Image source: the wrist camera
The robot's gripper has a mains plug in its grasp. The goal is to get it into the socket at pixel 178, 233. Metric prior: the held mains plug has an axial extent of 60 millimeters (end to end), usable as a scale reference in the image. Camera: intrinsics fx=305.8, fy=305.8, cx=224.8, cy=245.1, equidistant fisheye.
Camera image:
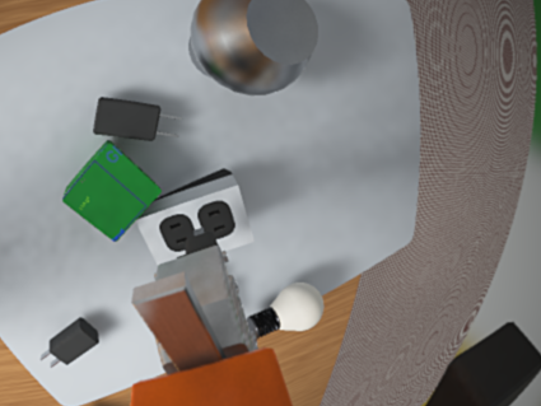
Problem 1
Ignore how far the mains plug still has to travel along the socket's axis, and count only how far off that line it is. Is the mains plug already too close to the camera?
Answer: Yes
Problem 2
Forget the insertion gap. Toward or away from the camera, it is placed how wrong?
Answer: Too much toward the camera
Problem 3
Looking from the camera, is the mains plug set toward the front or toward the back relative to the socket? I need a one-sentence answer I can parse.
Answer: It is set toward the front.
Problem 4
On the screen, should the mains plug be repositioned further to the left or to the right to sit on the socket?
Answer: It should be repositioned further to the left.
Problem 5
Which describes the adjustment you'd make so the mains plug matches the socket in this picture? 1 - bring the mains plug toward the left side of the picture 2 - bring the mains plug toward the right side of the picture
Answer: 1
